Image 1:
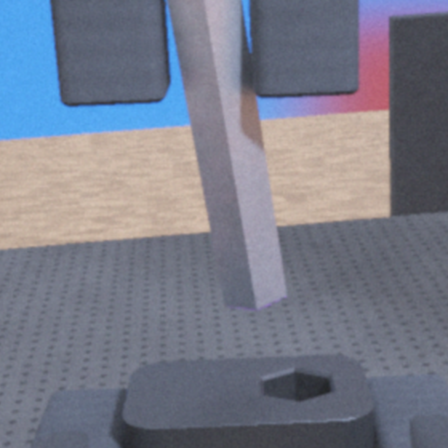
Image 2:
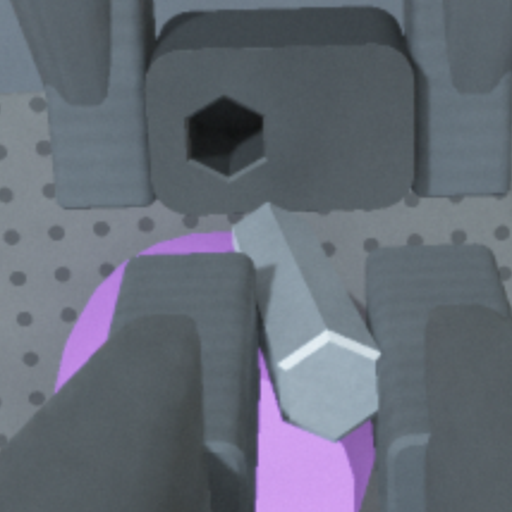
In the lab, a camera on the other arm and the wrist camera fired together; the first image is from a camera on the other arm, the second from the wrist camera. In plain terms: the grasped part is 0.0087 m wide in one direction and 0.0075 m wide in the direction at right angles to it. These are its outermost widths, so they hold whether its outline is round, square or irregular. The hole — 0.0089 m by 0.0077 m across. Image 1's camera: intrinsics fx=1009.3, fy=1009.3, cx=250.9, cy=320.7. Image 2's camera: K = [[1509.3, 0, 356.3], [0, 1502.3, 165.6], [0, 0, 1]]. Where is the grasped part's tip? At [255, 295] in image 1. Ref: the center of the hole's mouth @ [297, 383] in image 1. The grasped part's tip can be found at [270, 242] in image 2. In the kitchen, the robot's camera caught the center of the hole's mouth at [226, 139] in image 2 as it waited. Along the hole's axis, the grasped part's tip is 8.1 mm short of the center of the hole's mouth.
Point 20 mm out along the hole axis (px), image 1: [292, 216]
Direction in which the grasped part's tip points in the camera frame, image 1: [0.15, 0.85, 0.50]
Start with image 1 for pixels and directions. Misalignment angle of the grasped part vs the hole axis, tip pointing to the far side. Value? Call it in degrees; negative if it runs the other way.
10
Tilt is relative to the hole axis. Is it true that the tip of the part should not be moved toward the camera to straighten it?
No
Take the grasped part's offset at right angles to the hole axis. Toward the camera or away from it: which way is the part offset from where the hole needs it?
Away
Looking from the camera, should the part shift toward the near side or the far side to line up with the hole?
Near side
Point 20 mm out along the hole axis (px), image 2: [218, 211]
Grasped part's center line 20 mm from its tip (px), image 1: [228, 140]
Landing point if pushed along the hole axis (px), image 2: [271, 212]
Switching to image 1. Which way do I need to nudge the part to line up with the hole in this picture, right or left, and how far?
Right, 4.6 mm
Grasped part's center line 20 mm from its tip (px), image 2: [292, 294]
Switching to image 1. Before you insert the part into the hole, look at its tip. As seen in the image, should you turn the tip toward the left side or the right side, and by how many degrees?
The left side, 6 degrees
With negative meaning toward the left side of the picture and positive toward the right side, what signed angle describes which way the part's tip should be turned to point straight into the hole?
-6°
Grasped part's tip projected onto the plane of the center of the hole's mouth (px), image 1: [257, 357]
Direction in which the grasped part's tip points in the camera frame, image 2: [-0.15, -0.18, 0.97]
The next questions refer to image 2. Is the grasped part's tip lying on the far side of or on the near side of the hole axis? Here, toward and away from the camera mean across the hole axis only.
Far side
